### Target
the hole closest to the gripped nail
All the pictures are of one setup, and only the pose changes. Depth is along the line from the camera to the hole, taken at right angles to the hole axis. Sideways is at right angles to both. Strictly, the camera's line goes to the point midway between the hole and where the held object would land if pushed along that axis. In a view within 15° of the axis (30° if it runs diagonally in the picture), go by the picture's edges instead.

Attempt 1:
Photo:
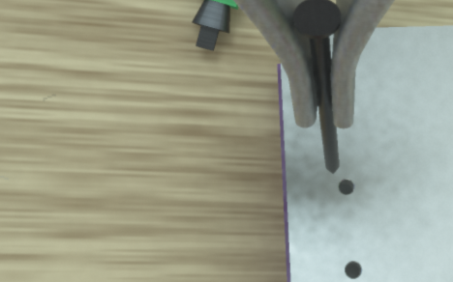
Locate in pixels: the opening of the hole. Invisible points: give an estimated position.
(346, 186)

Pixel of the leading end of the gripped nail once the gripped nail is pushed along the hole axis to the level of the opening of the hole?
(329, 190)

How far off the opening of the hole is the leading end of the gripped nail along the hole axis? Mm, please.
Hard to tell from nearly end-on: probably 19 to 39 mm. A look from the side would help.

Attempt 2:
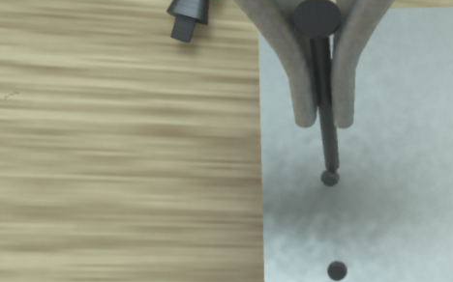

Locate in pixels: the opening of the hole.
(330, 177)

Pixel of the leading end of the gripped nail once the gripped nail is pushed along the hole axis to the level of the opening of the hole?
(333, 173)

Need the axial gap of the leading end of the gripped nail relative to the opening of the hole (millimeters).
0.2 mm

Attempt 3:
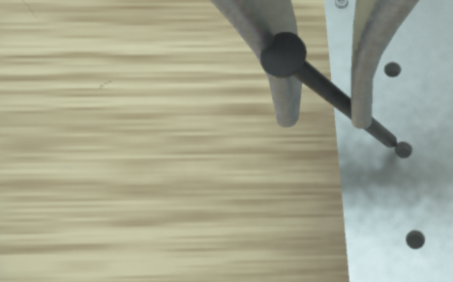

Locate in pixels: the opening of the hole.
(403, 149)

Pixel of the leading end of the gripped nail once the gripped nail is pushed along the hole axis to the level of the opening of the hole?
(396, 147)

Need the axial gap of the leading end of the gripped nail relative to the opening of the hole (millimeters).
1.6 mm

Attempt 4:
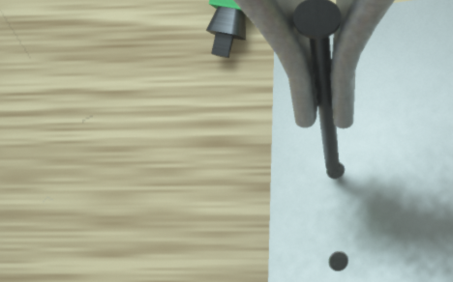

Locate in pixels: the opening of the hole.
(335, 170)

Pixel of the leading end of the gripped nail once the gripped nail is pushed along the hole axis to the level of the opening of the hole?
(333, 173)

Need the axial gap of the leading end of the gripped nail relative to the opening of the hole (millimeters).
0.2 mm

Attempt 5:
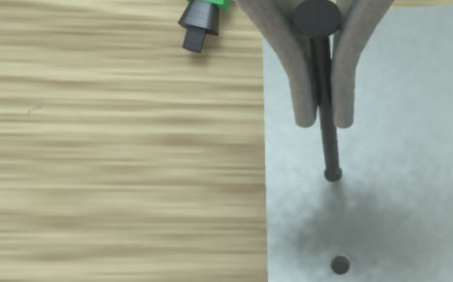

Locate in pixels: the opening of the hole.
(333, 173)

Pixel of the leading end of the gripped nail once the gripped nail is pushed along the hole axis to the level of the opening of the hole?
(333, 173)

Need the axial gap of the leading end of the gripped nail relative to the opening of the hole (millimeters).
0.2 mm

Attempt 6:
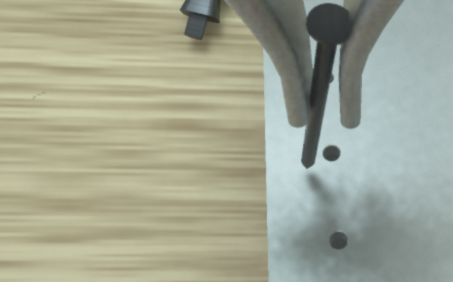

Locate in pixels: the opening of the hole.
(331, 153)

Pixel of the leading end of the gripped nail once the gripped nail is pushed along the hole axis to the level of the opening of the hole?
(307, 170)

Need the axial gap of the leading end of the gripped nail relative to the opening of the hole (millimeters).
1.7 mm

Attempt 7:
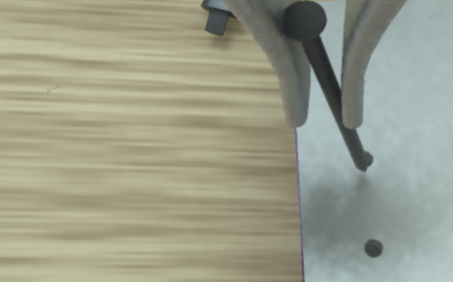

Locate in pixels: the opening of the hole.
(364, 159)

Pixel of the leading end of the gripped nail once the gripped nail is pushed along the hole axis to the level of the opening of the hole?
(364, 173)

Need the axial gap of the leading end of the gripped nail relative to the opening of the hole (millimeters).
1.8 mm

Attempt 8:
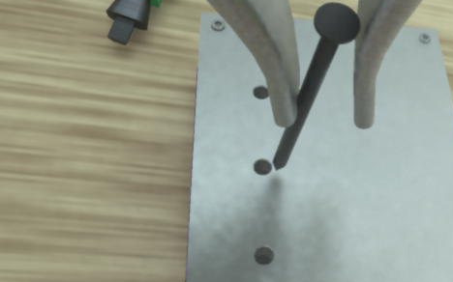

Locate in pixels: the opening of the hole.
(262, 166)

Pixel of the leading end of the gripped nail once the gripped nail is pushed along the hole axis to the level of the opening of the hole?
(275, 173)

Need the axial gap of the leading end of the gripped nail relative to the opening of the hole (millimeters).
2.1 mm
